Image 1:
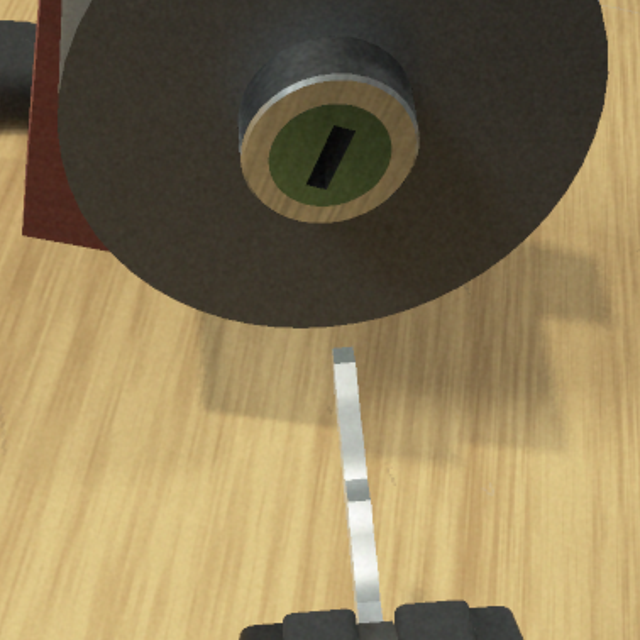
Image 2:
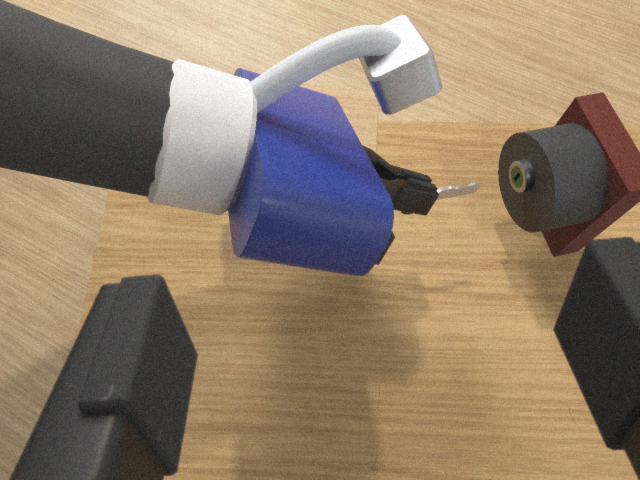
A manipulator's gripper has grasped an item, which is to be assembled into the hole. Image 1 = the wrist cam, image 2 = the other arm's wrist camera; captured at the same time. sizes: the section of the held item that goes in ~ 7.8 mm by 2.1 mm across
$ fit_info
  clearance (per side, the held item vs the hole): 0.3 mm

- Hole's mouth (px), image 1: (329, 158)
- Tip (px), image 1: (342, 354)
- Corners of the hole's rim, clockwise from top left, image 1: (333, 124), (356, 130), (326, 189), (305, 184)
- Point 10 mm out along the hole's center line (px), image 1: (338, 228)
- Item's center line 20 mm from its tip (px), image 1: (360, 531)
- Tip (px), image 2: (478, 186)
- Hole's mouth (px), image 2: (517, 177)
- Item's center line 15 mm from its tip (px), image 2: (456, 190)
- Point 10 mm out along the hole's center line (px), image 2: (502, 180)
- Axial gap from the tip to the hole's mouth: 24.5 mm
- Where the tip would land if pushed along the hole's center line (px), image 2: (515, 178)
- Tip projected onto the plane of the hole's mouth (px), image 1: (322, 173)
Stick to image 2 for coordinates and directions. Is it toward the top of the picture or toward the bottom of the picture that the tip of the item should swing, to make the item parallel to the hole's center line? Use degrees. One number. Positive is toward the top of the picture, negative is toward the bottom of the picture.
0
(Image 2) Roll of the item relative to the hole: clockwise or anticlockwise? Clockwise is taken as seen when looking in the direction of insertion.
Anticlockwise
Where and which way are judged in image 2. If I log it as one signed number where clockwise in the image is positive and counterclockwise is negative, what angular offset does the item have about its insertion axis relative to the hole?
-24°
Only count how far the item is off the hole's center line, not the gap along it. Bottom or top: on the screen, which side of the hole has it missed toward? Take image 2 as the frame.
bottom
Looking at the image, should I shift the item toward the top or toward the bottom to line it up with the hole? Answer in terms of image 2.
Shift it toward the top of the image.
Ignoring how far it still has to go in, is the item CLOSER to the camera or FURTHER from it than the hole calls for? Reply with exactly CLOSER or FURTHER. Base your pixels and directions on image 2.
FURTHER
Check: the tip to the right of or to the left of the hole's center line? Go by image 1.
Left
